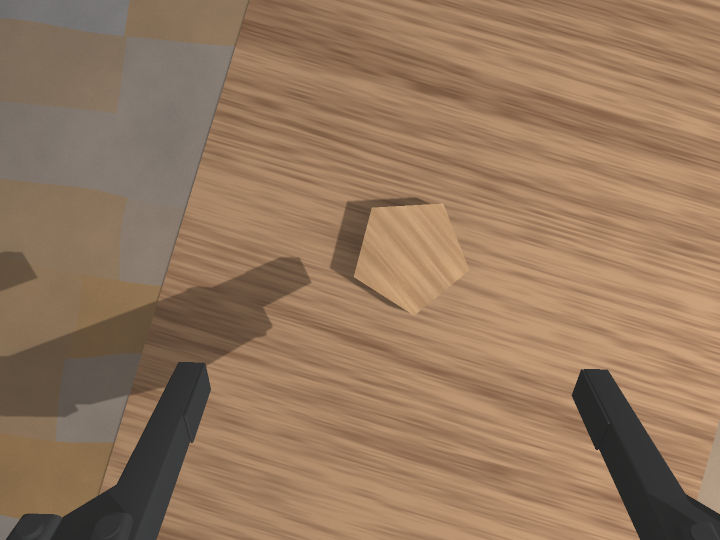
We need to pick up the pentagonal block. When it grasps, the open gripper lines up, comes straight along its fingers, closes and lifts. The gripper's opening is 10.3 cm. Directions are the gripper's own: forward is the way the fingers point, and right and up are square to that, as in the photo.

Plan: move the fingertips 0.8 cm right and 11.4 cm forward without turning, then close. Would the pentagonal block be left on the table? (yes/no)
yes

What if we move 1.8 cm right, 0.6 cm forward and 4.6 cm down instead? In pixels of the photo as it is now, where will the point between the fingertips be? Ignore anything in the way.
(437, 462)

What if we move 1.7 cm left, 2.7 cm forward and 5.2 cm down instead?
(336, 421)
